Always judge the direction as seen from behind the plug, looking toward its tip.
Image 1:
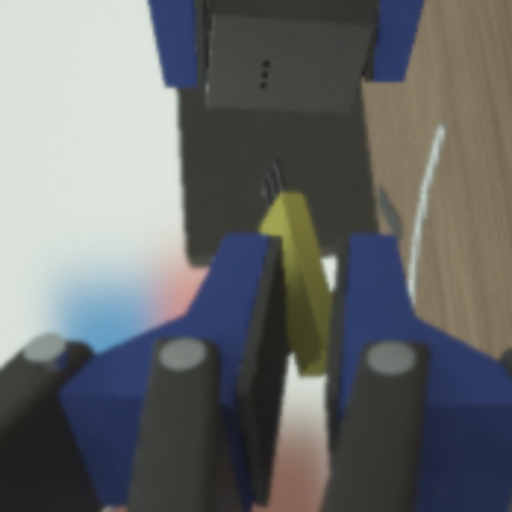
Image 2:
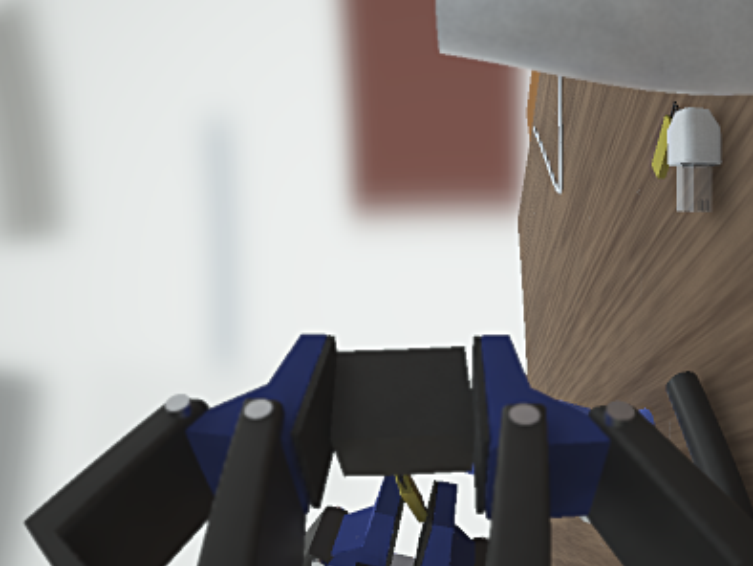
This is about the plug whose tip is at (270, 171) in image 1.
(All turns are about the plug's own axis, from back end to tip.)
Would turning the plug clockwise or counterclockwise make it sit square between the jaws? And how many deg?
Counterclockwise, 28 degrees
